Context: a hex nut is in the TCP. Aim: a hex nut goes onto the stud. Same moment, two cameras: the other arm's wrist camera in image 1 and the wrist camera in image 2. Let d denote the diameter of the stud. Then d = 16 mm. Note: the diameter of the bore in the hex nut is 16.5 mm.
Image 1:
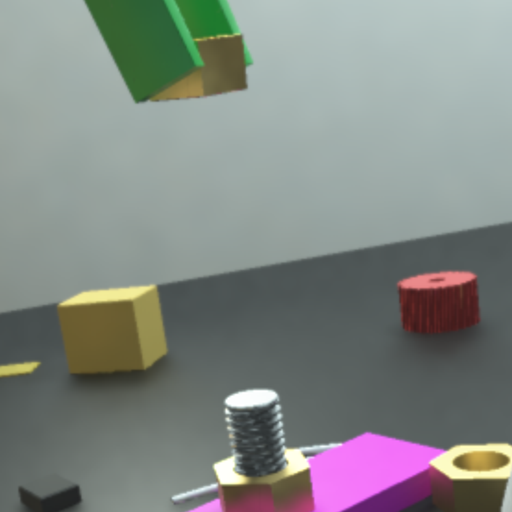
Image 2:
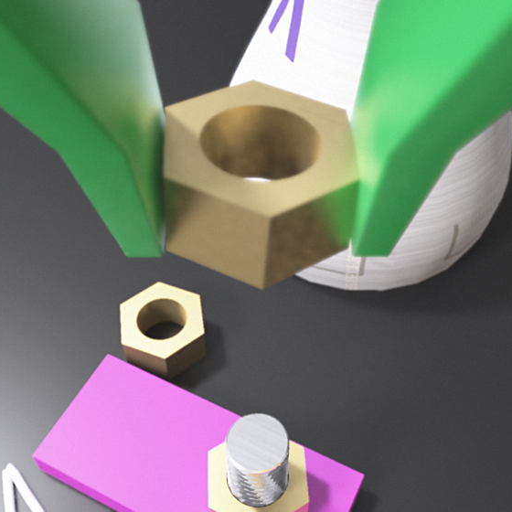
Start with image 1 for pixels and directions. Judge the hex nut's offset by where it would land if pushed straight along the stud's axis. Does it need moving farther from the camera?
No.
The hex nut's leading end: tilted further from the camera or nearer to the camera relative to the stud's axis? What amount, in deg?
further, 5 deg
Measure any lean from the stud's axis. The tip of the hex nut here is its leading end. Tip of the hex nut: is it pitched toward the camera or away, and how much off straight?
Away, 5°
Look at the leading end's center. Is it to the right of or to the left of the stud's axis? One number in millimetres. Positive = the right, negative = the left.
-3
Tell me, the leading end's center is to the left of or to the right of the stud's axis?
left
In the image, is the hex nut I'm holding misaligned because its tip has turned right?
No
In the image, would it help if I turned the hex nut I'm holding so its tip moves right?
Yes
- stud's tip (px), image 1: (251, 397)
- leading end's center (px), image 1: (194, 94)
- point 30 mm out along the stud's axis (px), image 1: (236, 295)
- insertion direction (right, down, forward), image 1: [0.15, 0.96, 0.24]
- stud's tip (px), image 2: (257, 441)
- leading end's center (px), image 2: (254, 214)
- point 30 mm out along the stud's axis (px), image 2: (257, 379)
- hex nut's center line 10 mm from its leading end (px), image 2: (259, 161)
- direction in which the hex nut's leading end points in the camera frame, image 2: [-0.06, 0.69, 0.72]
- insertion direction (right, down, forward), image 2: [0.00, 0.64, 0.77]
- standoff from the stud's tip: 85 mm
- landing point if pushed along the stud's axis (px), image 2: (255, 456)
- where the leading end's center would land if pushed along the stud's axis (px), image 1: (239, 397)
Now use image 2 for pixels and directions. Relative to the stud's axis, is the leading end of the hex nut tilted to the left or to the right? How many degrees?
left, 4 deg
